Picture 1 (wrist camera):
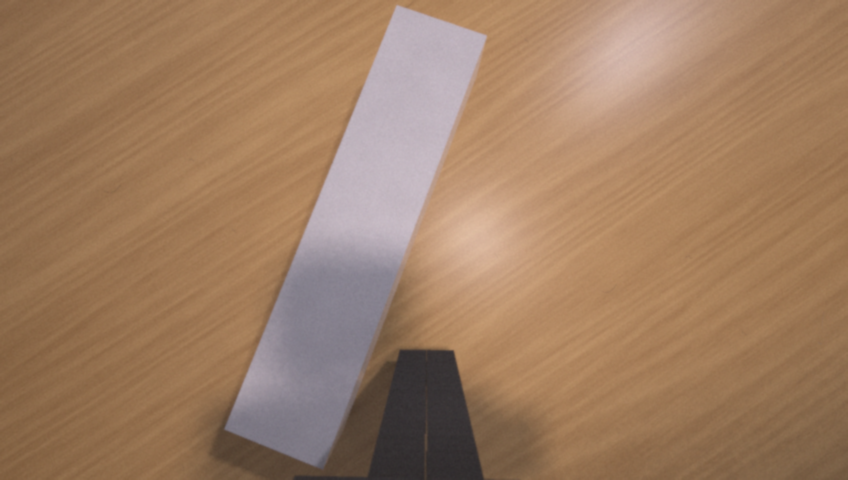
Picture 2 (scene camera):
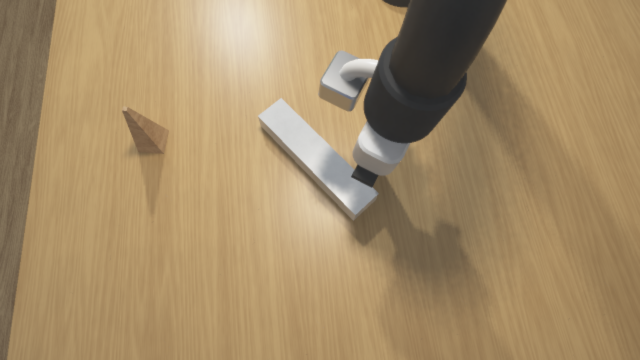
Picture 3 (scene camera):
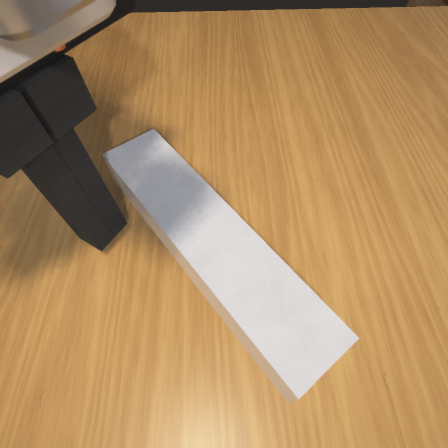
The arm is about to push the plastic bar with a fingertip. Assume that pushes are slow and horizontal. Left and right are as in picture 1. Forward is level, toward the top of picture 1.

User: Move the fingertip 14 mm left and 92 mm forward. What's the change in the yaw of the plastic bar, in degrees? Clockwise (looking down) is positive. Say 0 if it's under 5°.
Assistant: -11

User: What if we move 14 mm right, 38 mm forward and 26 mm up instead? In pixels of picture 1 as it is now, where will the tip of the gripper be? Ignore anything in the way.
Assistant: [470, 279]
